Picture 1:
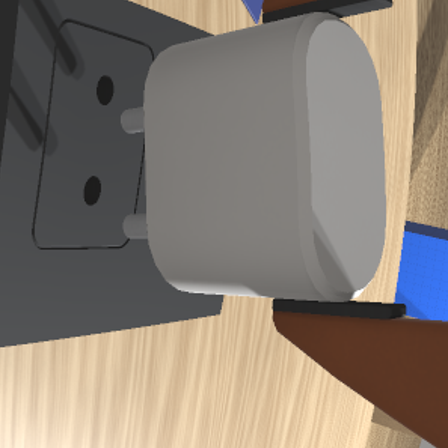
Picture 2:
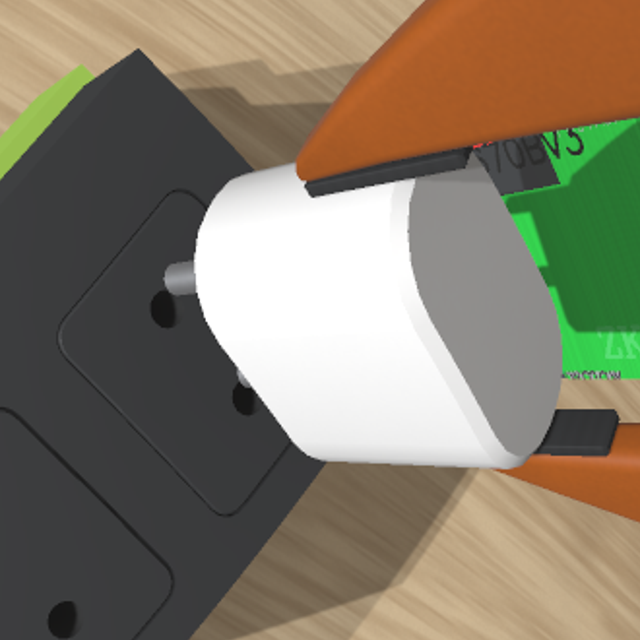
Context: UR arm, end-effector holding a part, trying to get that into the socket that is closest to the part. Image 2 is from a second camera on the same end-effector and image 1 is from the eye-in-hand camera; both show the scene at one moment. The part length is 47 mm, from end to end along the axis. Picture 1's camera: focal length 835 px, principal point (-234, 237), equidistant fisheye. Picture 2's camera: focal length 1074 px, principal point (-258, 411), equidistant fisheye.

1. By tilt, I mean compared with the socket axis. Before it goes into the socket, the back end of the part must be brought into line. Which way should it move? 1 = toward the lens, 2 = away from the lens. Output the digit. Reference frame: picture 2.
1
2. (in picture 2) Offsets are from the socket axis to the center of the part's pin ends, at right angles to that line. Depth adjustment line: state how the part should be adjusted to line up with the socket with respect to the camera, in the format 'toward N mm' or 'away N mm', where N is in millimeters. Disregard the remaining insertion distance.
away 3.6 mm
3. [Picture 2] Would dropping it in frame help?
Yes
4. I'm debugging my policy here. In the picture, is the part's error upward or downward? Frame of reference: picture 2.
Upward
